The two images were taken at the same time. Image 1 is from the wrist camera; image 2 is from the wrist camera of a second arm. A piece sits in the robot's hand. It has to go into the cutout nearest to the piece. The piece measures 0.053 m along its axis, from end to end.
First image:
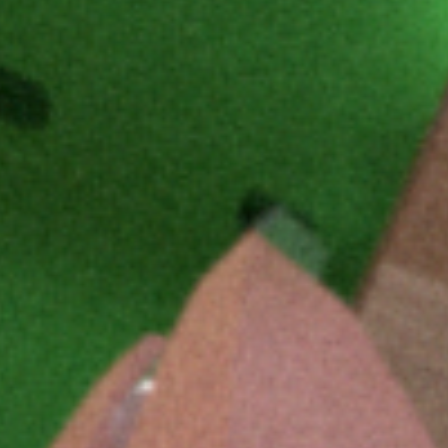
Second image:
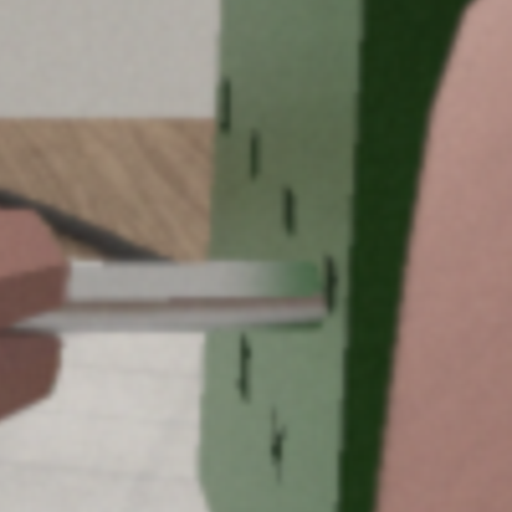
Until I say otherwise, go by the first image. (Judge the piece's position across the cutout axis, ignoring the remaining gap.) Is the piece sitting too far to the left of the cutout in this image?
No
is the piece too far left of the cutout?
no
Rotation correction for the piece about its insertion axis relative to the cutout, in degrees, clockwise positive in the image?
-21
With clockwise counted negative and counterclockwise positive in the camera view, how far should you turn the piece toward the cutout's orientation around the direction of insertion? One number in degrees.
+21°
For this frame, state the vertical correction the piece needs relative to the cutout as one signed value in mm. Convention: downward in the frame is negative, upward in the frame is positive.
+2 mm
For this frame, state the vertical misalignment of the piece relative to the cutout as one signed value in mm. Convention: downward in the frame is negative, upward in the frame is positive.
-2 mm
